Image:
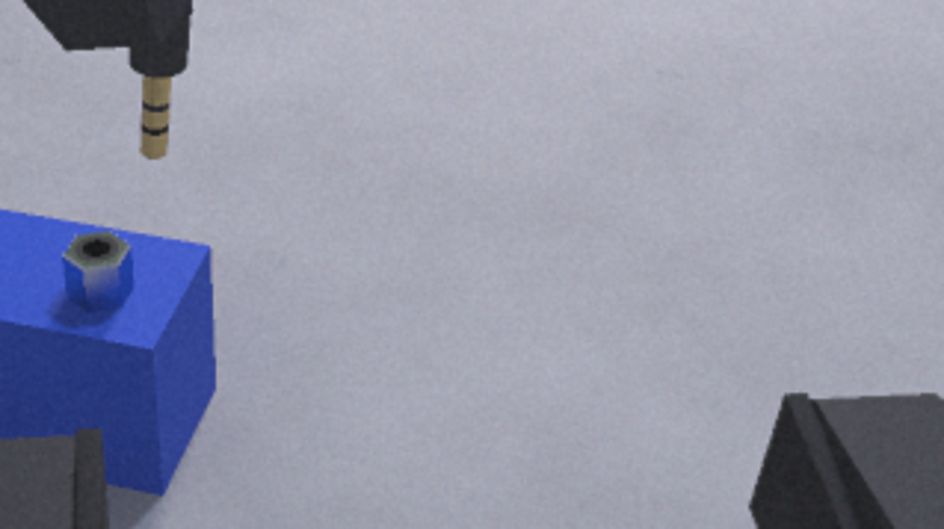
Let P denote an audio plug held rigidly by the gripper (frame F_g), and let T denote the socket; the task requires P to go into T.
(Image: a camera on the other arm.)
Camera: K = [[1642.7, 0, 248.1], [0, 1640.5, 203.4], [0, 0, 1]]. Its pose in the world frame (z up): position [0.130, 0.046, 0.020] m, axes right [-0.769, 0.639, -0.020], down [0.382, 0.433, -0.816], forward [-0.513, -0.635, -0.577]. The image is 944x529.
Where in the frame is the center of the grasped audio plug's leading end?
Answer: (153, 154)
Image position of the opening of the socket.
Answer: (96, 248)
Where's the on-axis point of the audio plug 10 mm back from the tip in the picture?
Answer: (156, 88)
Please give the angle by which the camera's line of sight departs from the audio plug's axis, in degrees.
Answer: 52.9
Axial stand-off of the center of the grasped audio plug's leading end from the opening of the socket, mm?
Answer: 33 mm
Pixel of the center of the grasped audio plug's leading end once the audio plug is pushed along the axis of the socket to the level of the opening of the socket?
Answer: (166, 353)
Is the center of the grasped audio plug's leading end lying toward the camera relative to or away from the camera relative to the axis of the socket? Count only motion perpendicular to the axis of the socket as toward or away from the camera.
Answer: Toward
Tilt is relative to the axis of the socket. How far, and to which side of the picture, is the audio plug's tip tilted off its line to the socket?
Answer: 5.1° to the left
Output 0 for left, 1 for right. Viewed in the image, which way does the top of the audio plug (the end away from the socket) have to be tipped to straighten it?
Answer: 0
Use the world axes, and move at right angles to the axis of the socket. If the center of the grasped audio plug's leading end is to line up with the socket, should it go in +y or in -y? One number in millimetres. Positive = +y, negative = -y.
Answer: -26
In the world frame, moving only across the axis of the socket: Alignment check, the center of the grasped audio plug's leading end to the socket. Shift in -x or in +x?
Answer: -x
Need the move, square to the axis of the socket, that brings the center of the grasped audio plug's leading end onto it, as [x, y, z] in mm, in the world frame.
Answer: [-6.8, -26.0, 0.0]
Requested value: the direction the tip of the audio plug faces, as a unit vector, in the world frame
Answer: [0.03, -0.11, -0.99]
